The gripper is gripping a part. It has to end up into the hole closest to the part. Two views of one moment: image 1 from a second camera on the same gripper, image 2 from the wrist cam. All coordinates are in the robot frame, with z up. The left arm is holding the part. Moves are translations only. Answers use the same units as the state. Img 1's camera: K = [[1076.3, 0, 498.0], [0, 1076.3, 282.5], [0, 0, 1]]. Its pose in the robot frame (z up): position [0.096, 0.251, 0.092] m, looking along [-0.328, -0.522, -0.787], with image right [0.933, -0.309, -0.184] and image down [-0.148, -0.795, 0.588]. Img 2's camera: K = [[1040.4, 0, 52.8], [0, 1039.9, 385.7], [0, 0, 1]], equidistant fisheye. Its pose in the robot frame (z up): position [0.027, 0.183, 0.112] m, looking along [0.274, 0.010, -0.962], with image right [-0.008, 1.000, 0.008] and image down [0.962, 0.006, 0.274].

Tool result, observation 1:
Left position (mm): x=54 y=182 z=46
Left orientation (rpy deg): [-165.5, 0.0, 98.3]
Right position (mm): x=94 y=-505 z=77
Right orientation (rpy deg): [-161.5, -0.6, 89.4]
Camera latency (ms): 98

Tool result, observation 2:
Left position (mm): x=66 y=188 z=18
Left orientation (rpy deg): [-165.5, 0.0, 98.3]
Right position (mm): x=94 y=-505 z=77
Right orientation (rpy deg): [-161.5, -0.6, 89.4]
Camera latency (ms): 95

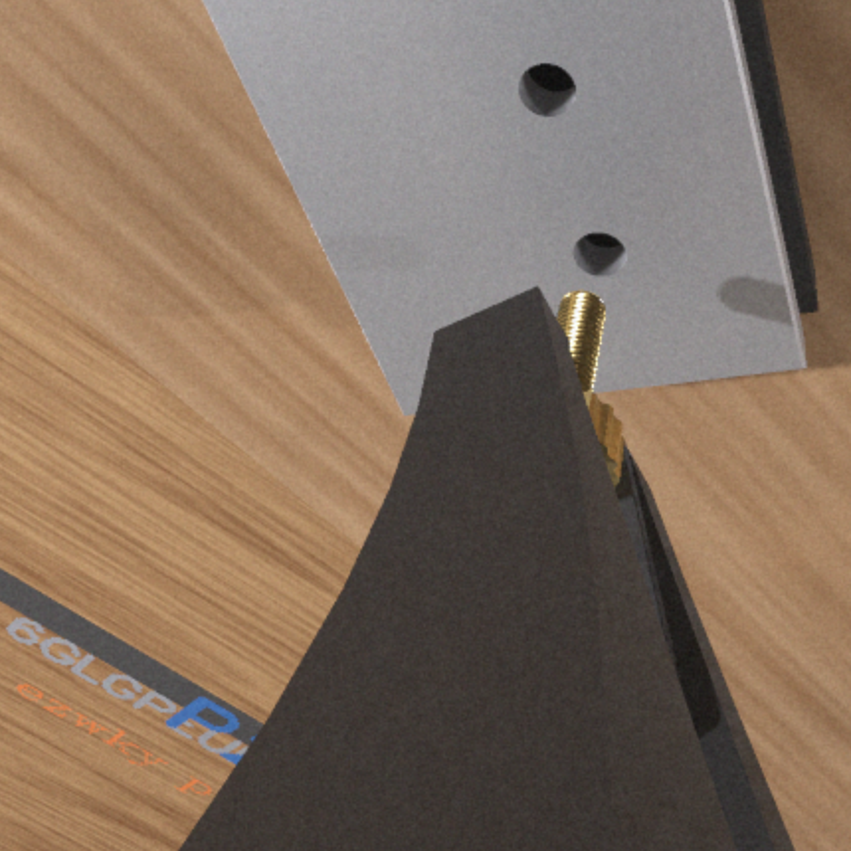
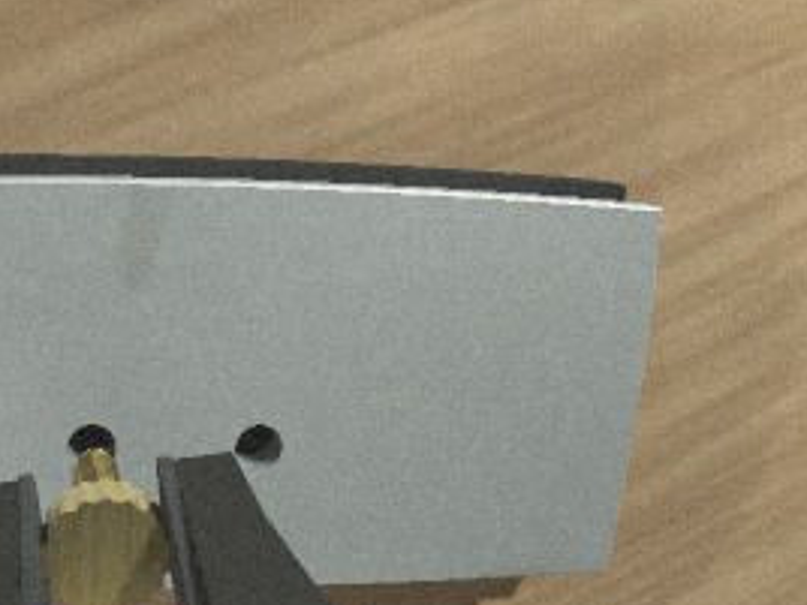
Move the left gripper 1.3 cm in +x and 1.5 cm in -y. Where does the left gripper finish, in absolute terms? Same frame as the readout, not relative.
x=79 y=173 z=18
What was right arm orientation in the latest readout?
[-161.5, -0.6, 89.4]
